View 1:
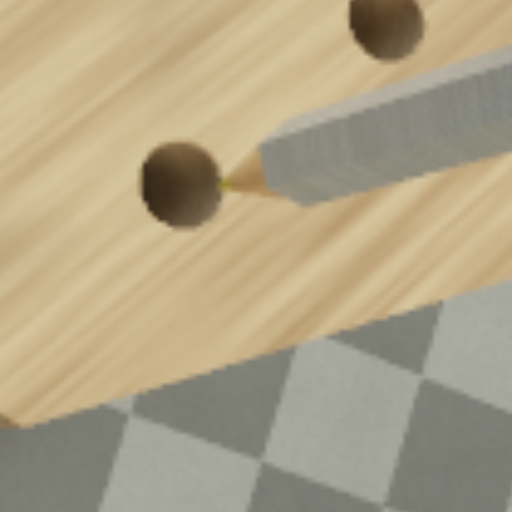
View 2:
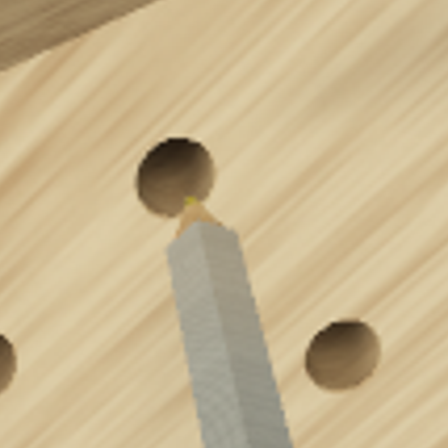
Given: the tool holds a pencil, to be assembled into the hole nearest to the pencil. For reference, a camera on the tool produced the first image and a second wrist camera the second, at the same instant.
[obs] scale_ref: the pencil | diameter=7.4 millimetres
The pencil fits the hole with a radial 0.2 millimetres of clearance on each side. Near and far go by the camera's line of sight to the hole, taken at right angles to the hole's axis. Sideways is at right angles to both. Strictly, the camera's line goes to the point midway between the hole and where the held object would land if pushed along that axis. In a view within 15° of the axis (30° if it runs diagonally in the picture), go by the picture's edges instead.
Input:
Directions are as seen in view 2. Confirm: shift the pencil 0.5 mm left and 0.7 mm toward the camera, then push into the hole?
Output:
No. That move goes the wrong way. Swing the pencil's tail end 3.8° right, pivoting on its leading end. Shift the pencil 0.5 mm left and 0.7 mm away from the camera. Then slide it straight in.

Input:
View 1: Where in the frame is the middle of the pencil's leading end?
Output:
(222, 185)

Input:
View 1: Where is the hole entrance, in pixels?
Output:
(182, 185)

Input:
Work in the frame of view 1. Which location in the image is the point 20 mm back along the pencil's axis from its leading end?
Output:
(341, 149)

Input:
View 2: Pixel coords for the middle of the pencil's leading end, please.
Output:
(191, 200)

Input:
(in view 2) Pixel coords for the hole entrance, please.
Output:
(176, 178)

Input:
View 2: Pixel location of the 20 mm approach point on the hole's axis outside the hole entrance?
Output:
(205, 252)

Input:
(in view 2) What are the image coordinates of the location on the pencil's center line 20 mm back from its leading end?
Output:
(211, 292)

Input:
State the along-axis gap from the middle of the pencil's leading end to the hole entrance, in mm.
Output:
8.8

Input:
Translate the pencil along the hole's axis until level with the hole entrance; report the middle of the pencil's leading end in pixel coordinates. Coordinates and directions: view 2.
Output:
(178, 169)

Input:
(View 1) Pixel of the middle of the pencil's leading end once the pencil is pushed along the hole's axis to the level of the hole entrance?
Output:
(179, 194)
